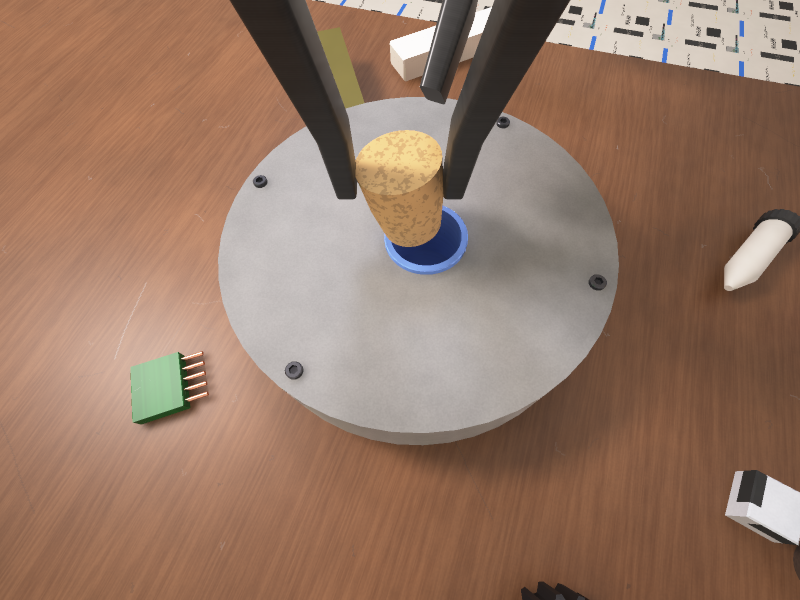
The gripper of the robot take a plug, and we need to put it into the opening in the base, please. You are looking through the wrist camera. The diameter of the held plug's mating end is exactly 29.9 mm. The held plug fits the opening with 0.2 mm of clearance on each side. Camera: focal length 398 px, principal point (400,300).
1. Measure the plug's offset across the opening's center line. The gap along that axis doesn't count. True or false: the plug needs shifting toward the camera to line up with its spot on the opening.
True
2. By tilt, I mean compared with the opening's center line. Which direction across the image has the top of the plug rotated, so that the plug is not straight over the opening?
Left
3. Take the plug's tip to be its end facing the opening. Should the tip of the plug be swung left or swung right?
It should be swung left.
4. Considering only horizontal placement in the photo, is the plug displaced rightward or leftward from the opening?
It's displaced leftward.
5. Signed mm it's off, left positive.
6.0 mm
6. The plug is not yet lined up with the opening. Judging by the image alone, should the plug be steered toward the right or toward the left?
Toward the right
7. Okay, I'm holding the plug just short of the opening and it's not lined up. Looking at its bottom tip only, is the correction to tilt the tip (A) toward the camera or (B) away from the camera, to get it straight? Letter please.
B
